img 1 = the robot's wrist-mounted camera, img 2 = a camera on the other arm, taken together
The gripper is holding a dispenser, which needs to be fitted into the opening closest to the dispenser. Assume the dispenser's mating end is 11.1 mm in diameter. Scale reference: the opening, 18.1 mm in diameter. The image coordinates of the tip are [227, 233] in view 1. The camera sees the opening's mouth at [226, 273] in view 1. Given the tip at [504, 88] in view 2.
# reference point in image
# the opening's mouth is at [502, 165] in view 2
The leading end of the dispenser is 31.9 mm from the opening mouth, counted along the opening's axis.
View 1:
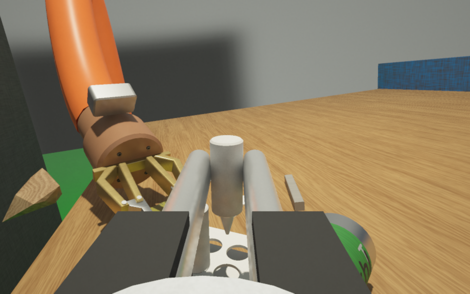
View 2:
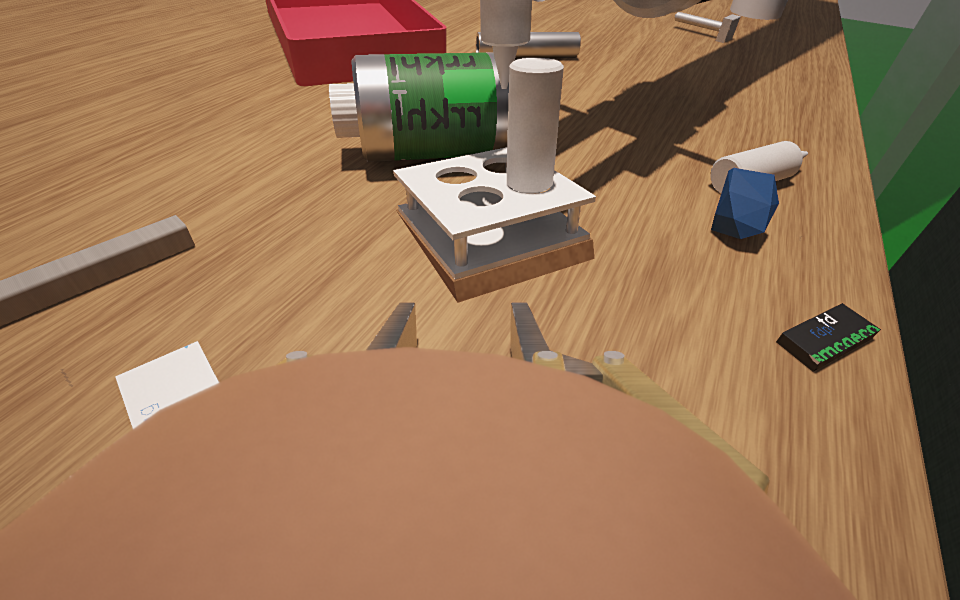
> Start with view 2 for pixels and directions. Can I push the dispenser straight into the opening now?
Yes. It's lined up and straight, so push it straight in.
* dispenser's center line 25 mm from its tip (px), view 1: [227, 198]
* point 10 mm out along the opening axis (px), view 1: [226, 260]
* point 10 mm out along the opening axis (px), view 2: [503, 142]
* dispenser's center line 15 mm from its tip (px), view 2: [505, 47]
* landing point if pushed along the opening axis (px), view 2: [502, 163]
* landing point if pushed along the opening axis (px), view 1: [227, 274]
